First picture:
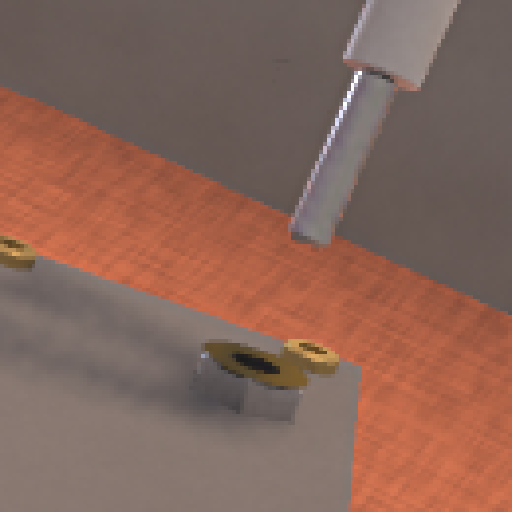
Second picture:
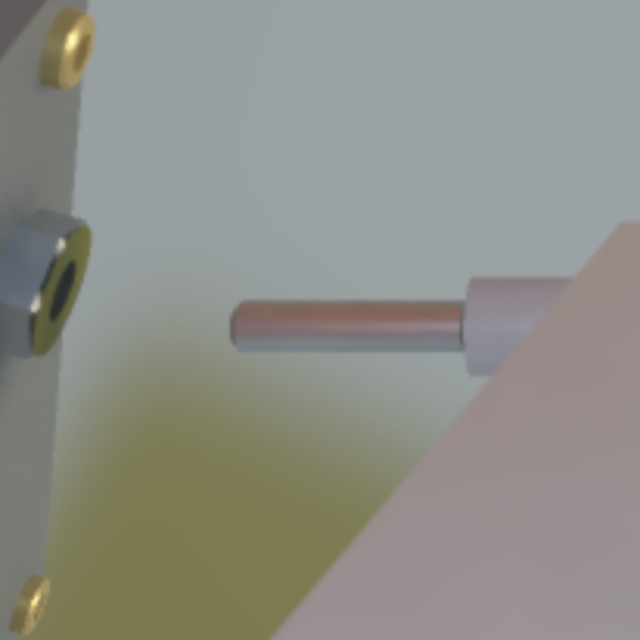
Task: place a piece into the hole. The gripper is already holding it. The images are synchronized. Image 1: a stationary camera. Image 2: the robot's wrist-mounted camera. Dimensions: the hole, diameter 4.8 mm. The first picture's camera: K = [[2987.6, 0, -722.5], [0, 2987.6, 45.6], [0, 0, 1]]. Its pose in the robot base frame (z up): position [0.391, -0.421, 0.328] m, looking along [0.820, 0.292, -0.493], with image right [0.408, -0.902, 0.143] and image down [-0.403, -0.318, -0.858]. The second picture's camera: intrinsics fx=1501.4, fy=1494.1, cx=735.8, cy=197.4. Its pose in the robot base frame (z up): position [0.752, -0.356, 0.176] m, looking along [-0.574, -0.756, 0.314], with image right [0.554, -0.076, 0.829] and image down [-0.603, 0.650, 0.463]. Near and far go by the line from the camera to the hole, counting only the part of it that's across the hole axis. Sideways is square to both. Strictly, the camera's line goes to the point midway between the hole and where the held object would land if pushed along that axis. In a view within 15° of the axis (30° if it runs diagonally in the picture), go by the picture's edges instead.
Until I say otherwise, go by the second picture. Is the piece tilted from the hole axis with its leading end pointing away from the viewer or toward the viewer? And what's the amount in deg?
12 degrees away
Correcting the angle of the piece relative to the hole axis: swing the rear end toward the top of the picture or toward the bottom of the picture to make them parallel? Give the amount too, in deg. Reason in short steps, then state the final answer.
Leading end at (235, 326)
20 mm back along its center line: (498, 326)
If it were straight, that would be at (490, 399)
The difference has a component of 71.0 px toward the top of the picture
At about 13.07 px/mm, that's 71.0 / 13.07 = 5.4 mm
Its rear end leans asin(5.4 / 20) = 16° that way, so its leading end points toward the bottom of the picture
So: 16 degrees down
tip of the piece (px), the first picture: (304, 244)
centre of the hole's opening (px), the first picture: (255, 364)
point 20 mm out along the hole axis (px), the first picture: (324, 175)
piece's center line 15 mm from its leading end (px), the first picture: (367, 102)
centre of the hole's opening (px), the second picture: (62, 290)
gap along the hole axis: 12.7 mm
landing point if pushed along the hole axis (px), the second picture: (66, 278)
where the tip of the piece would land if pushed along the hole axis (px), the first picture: (261, 363)
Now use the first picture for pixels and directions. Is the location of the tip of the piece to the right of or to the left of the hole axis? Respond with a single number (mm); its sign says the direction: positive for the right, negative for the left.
0.5
